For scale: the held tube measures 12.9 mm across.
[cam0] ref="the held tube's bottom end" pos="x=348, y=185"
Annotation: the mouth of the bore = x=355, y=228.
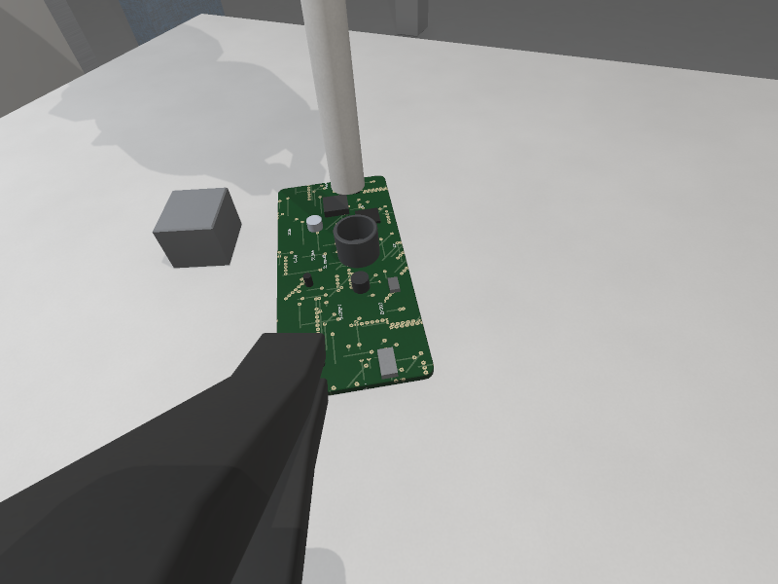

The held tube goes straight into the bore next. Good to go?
Not yet. Tilt the held tube's back end 5 degrees closer to the camera, pivoting on its leading end. Move the held tube 12.1 mm closer to the camera. Then slide it straight in.
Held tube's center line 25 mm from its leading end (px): x=339, y=121
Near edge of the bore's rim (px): x=357, y=240
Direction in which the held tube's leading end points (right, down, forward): [0.05, 0.71, 0.70]
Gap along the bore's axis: 11.4 mm
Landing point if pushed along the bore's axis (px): x=351, y=209
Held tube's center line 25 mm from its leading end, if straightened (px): x=338, y=124
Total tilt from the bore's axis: 5 degrees
